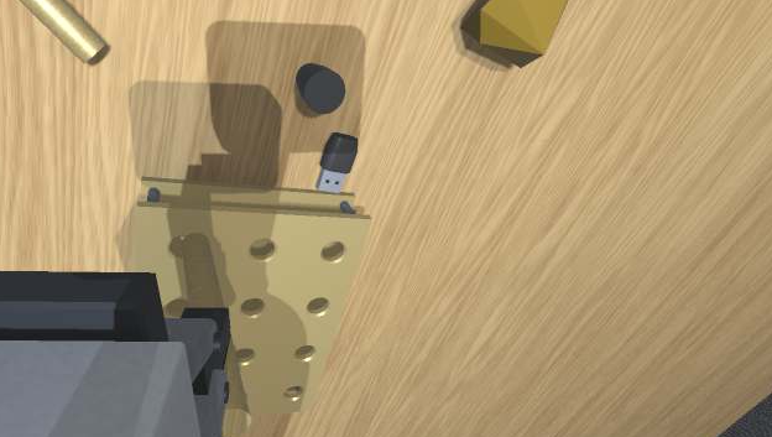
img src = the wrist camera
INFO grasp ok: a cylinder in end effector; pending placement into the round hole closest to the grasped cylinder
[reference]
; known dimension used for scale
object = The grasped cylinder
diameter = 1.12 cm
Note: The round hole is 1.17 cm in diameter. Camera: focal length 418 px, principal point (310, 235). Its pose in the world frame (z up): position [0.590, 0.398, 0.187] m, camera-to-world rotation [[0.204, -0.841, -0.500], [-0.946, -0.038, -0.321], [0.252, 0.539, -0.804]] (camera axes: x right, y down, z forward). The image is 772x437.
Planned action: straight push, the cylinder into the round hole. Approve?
No. Swing the cylinder's tail end 3° left and 3° farther from the camera, pivoting on its leading end. Move the cylinder 5.0 mm left and 10.4 mm farther from the camera. Then slide it straight in.

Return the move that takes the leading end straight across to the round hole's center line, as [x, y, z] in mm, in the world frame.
[-10.8, 4.1, 0.0]

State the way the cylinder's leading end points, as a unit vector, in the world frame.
[-0.06, 0.05, -1.00]

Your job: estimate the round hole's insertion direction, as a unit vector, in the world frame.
[0.00, 0.00, -1.00]

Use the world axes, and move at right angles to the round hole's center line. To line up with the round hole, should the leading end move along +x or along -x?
-x
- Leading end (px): (195, 244)
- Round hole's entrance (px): (183, 248)
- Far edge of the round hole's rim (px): (183, 259)
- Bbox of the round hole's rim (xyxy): [169, 237, 197, 259]
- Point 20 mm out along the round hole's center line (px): (183, 276)
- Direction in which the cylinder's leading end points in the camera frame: [-0.31, -0.49, 0.82]
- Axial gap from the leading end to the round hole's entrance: 12.6 mm
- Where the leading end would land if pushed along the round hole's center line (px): (194, 228)
